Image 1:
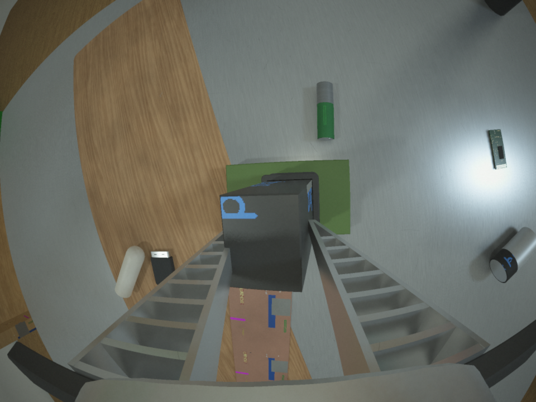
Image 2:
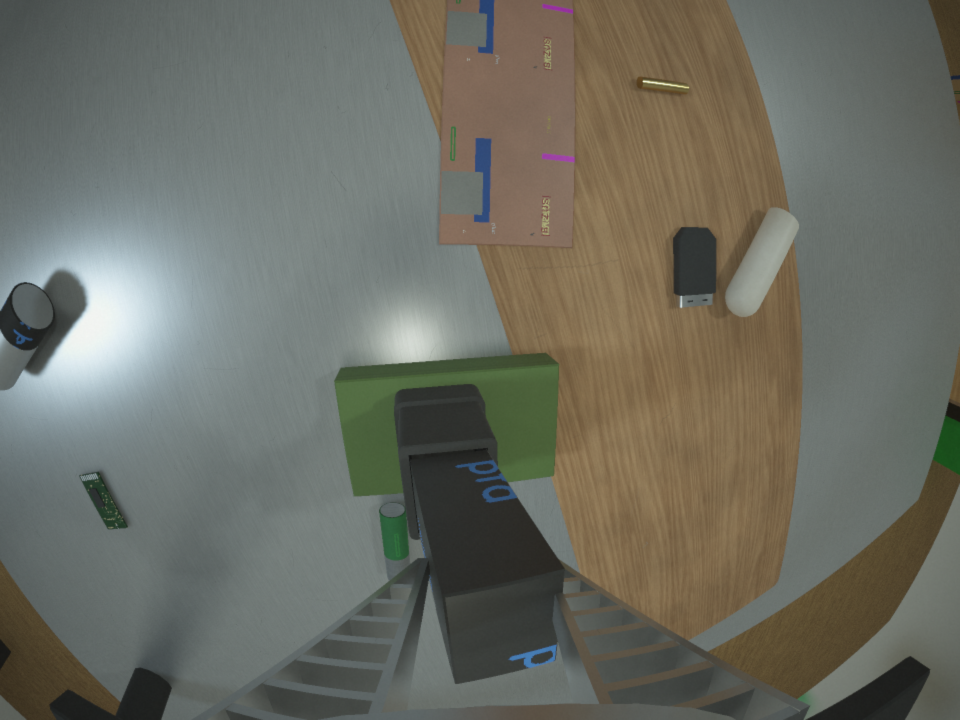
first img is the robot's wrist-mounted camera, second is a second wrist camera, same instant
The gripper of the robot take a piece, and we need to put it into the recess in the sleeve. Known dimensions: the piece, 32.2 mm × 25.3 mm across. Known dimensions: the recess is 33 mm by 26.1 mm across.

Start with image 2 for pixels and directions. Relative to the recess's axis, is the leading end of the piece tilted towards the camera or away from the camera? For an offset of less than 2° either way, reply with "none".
away

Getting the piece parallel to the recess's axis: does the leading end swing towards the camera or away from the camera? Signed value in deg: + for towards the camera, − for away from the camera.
3.3

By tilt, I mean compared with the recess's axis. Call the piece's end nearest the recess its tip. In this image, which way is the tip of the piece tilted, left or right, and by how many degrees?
Left, 4.7 degrees
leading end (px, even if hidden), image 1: (290, 208)
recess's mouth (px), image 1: (290, 208)
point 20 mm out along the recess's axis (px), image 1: (287, 212)
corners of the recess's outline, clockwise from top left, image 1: (266, 180), (312, 178), (313, 236), (269, 236)
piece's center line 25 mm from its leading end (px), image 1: (282, 218)
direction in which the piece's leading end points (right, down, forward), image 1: [0.22, -0.16, 0.96]
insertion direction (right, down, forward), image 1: [0.15, -0.09, 0.98]
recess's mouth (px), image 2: (451, 493)
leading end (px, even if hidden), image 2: (451, 496)
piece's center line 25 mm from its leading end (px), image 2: (467, 538)
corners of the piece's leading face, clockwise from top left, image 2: (411, 460), (484, 450), (488, 527), (421, 538)
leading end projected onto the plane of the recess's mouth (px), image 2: (451, 493)
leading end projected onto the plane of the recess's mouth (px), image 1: (290, 208)
